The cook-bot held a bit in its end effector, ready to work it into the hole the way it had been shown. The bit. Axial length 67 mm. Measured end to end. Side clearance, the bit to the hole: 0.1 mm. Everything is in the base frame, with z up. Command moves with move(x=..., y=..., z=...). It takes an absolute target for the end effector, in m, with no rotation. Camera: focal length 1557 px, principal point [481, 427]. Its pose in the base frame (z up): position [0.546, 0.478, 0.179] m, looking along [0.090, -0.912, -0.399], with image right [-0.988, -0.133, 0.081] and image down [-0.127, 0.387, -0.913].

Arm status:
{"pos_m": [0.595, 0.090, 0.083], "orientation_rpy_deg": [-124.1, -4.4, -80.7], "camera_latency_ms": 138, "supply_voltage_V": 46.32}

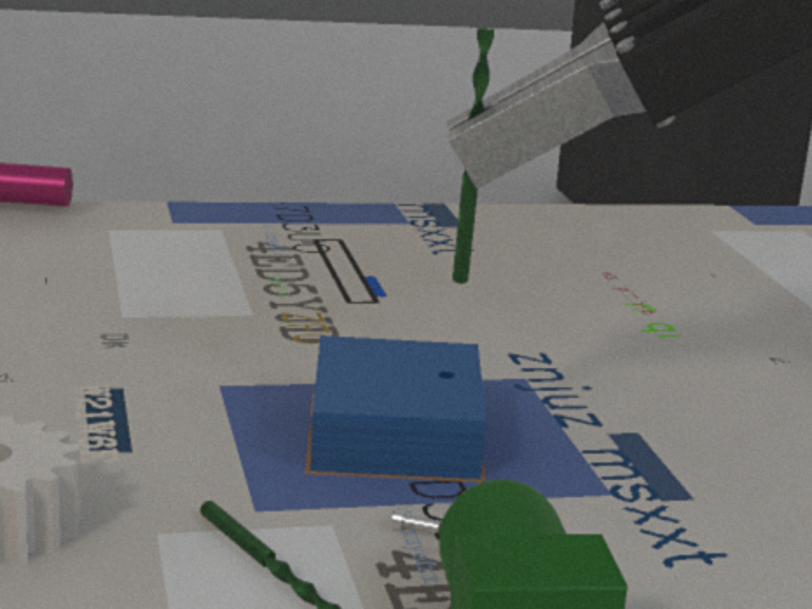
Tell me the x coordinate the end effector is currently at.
0.595 m
